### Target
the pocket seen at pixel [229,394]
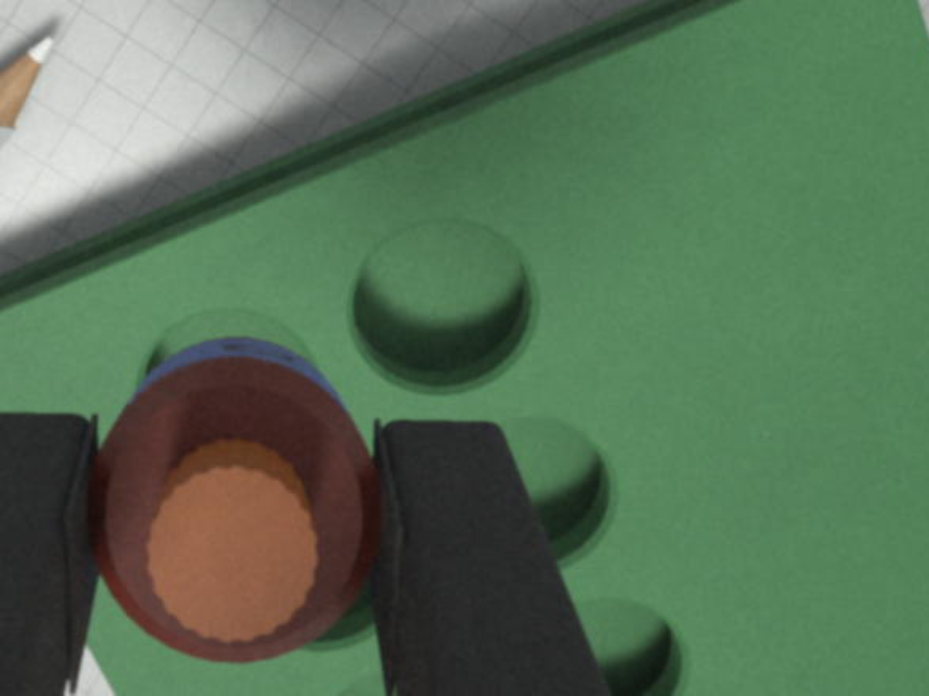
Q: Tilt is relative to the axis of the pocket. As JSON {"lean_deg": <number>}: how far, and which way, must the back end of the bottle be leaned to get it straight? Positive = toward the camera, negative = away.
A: {"lean_deg": -20.2}
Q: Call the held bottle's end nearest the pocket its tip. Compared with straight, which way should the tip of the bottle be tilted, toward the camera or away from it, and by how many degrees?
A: Toward the camera, 20.2°
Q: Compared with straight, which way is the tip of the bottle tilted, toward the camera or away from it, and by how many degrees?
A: Away from the camera, 20.2°
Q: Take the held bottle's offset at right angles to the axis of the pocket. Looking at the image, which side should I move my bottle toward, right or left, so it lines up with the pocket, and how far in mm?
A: Left, 1 mm
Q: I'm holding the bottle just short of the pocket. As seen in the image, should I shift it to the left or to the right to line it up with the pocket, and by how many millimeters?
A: To the left, 1 mm
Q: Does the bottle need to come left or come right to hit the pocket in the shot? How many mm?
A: Left, 1 mm
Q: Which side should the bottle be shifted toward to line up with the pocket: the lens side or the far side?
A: the far side
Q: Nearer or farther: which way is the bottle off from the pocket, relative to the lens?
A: Nearer
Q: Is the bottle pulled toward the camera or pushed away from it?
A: pulled
